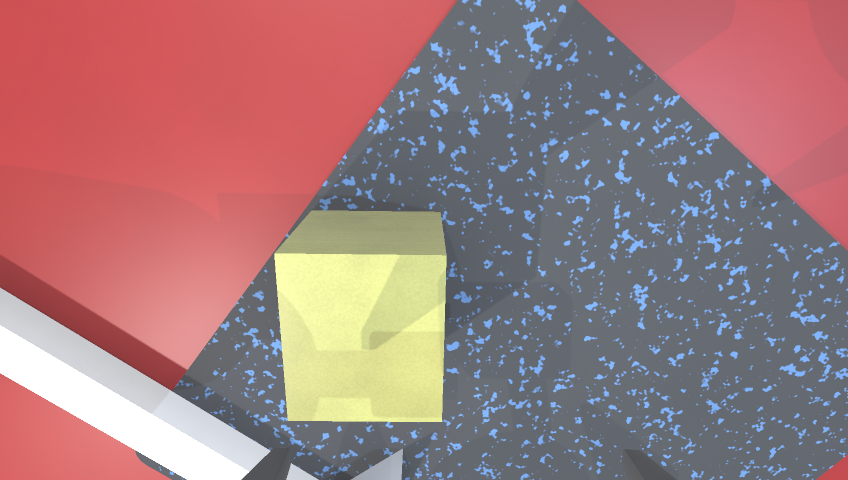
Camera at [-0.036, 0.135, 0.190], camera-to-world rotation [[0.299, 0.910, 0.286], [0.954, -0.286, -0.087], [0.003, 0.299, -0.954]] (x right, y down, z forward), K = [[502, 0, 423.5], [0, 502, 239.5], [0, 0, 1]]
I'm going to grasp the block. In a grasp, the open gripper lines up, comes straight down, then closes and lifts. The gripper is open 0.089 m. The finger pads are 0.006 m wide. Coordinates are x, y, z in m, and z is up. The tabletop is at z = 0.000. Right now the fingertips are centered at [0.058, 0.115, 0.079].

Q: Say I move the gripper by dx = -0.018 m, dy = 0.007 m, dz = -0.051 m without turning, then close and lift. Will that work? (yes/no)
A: no
